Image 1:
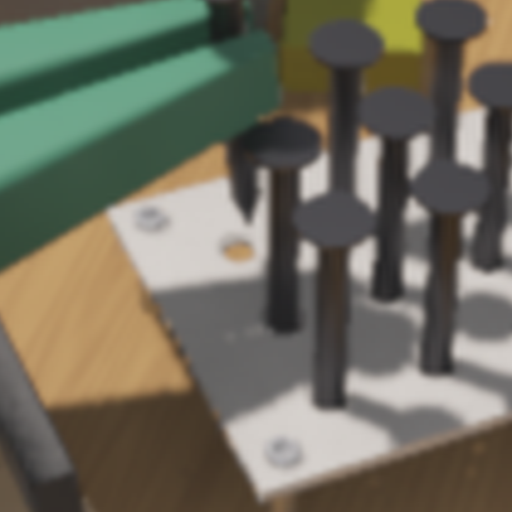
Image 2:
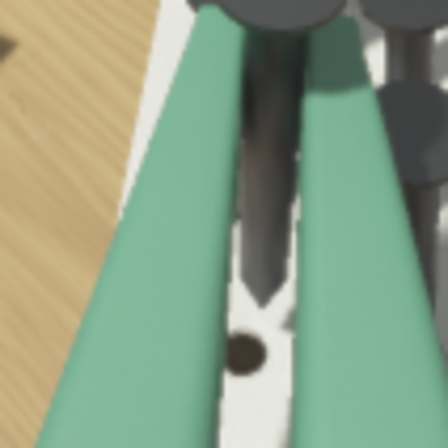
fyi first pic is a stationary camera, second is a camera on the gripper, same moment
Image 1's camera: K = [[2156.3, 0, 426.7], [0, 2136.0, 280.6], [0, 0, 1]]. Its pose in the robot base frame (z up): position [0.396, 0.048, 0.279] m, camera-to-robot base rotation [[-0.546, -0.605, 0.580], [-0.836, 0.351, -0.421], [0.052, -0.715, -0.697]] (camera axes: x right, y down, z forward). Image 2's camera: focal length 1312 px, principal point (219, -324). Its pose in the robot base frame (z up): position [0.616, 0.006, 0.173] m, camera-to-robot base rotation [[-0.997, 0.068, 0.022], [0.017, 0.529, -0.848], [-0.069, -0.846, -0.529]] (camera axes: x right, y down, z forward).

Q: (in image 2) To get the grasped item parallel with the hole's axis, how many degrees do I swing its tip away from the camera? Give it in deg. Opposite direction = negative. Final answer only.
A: -7

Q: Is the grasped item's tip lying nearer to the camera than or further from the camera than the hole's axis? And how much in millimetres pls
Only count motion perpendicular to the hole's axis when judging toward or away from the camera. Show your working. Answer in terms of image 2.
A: Image 2: tip at (261, 307), hole at (242, 346)
Image 1: tip at (249, 226), hole at (240, 246)
Let g be the gap along the axis, d the offset away from image 2's camera, and s the offset to the right in image 2
s ≈ 2.5 mm
In image 2 it looks 3.5 mm out along the axis: 0.52 g + 0.86 d - 0.01 s = 3.5
In image 1 it looks 1.5 mm across the axis (right is positive): 0.85 d + 0.53 s = 1.5
Solving: g = 6.4 mm, d = 0.2 mm
Final answer: Further, 0.2 mm

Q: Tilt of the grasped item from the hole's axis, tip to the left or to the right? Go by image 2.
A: Left
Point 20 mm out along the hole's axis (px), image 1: (238, 155)
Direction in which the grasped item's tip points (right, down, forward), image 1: [0.01, 0.62, 0.78]
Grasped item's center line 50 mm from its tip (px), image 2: (277, 21)
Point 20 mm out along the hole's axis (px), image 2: (230, 233)
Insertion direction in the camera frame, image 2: [0.07, 0.85, 0.53]
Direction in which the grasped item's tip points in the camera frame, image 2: [-0.01, 0.78, 0.63]
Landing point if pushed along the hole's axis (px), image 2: (264, 341)
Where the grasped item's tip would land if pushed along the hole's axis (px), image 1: (249, 254)
